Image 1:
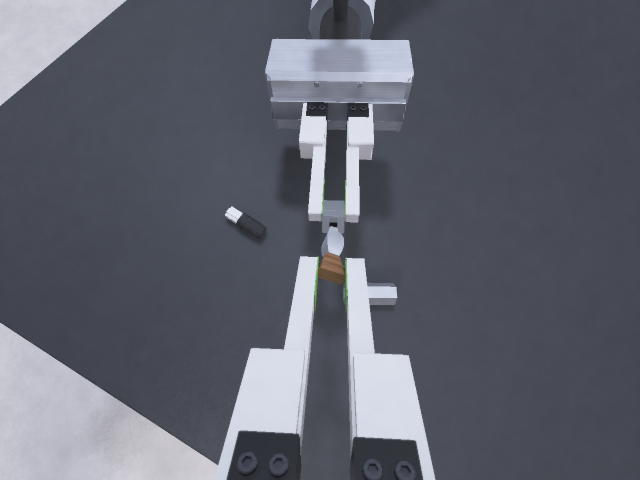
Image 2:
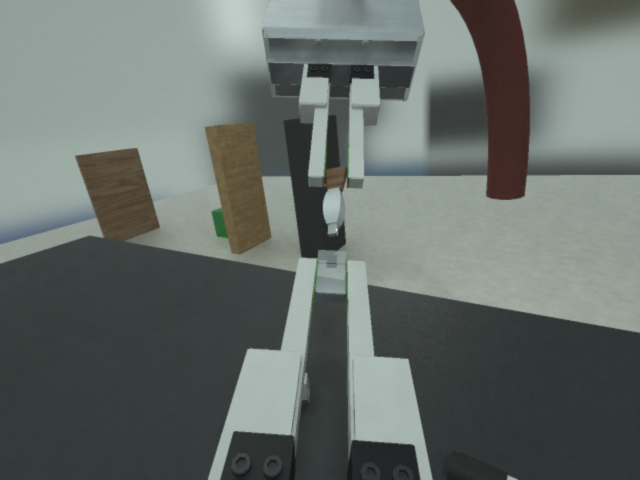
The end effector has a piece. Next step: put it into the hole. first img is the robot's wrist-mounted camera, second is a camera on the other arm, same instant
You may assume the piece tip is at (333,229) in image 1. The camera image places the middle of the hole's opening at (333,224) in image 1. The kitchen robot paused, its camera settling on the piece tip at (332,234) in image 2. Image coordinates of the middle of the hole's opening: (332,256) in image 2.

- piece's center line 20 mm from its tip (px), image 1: (332,247)
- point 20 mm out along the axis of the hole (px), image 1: (332,241)
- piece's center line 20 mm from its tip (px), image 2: (334,205)
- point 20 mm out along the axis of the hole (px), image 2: (333,225)
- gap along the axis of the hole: 11 mm
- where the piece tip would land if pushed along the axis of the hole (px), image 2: (331,253)
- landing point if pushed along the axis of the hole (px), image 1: (333,220)

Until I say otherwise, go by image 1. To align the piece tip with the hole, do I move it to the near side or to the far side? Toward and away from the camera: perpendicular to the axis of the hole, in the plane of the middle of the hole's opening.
far side

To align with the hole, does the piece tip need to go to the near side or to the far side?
far side

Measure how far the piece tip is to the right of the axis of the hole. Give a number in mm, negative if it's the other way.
0

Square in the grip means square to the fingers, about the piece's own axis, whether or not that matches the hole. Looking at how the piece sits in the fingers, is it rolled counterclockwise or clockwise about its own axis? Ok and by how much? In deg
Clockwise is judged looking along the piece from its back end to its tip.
Can't tell exactly from this view: probably between 37° clockwise and 2° clockwise. A closer look or another angle would help.

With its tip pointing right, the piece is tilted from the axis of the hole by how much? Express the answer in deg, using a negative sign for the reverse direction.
0

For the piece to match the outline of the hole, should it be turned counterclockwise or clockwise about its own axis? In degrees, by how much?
Hard to tell from this view: somewhere between 10° clockwise and 25° counterclockwise. A closer look or another angle would help.

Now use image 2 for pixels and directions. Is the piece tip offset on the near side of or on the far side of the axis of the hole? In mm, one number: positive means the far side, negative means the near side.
-3
